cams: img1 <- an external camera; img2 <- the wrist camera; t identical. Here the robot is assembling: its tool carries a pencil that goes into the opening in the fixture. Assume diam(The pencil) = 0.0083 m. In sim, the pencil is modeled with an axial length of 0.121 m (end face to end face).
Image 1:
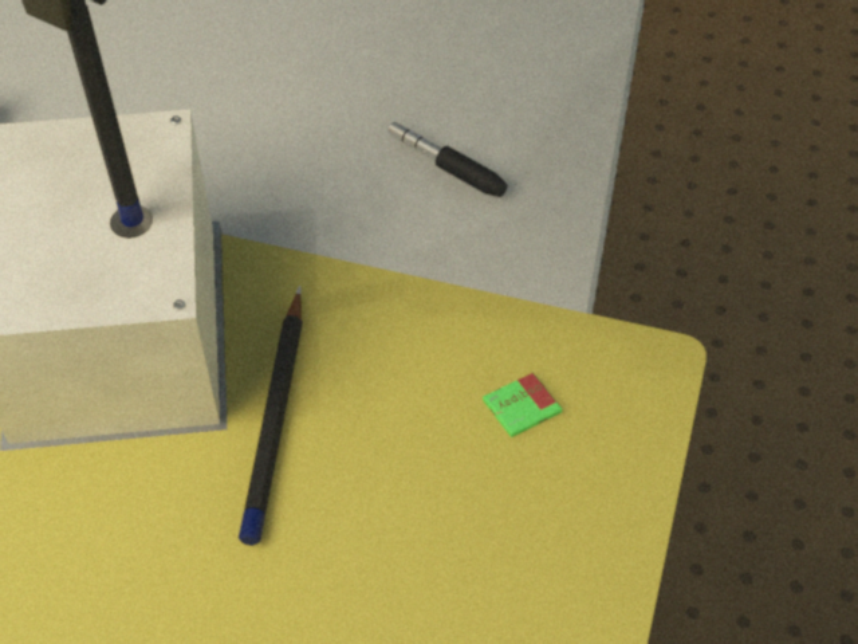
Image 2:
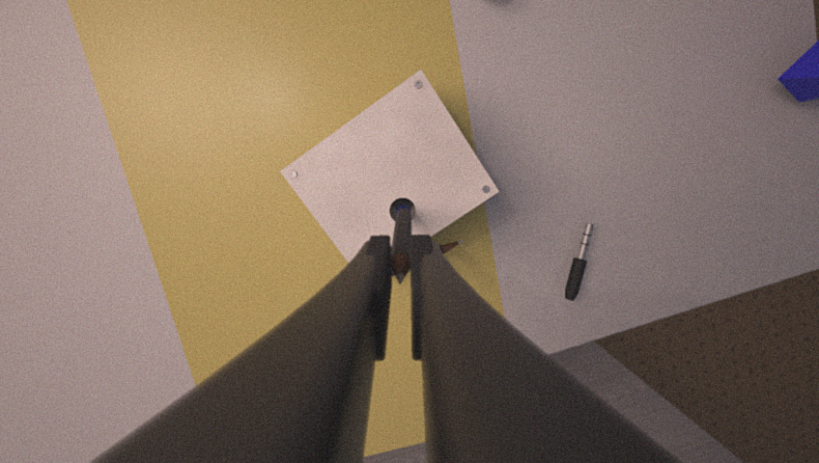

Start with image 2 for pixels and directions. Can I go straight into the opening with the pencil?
Yes. It's lined up and straight, so slide it straight in.
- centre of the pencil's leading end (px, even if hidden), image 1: (132, 219)
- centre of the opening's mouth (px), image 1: (131, 221)
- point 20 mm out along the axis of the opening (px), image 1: (121, 185)
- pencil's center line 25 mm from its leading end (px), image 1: (120, 174)
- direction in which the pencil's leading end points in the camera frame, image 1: [0.00, 0.56, 0.83]
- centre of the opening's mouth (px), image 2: (402, 210)
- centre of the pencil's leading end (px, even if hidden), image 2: (403, 211)
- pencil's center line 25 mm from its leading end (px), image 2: (403, 219)
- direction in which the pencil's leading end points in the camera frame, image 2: [0.01, -0.21, 0.98]
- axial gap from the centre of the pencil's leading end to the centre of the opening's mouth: 0.2 mm
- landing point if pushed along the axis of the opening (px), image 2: (403, 211)
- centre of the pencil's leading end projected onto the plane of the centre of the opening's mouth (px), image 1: (132, 220)
